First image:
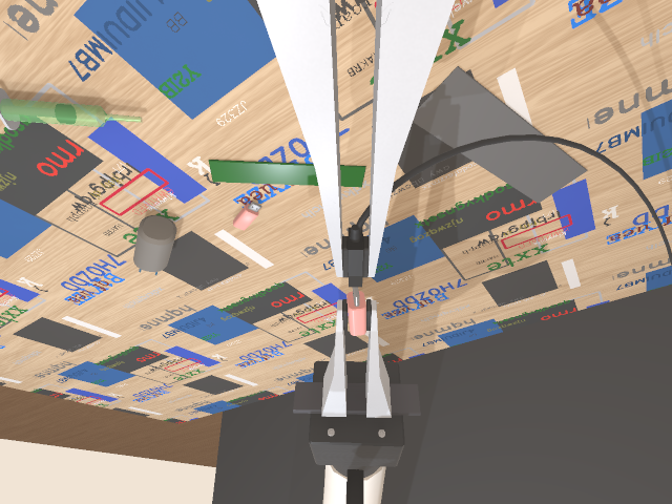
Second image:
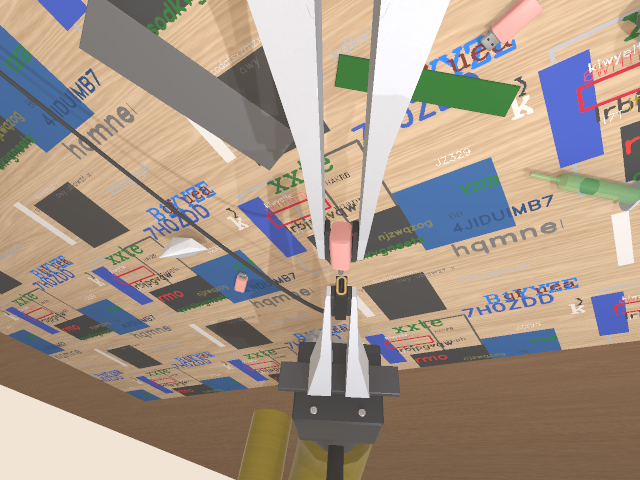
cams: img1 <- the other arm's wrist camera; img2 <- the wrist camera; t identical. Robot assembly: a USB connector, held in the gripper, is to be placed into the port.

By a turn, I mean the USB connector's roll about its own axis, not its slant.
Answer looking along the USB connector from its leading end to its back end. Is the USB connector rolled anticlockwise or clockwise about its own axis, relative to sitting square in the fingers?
Anticlockwise
